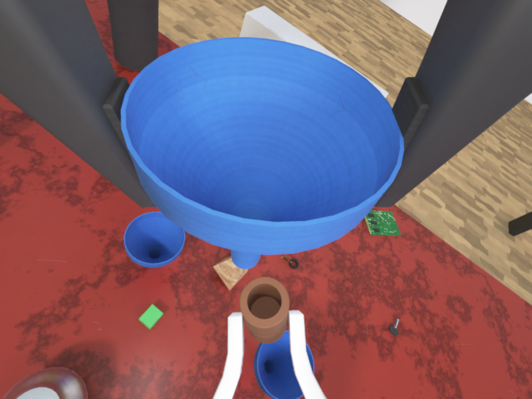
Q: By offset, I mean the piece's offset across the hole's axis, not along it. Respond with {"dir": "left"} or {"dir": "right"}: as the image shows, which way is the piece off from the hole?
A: {"dir": "left"}
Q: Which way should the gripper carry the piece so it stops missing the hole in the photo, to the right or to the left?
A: It should carry it to the right.
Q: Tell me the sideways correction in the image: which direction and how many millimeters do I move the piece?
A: Right, 4.5 mm
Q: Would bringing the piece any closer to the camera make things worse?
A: No
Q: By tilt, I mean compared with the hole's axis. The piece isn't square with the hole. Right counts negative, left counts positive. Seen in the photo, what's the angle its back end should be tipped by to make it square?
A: 9°
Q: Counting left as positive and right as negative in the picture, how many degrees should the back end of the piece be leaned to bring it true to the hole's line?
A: 9°
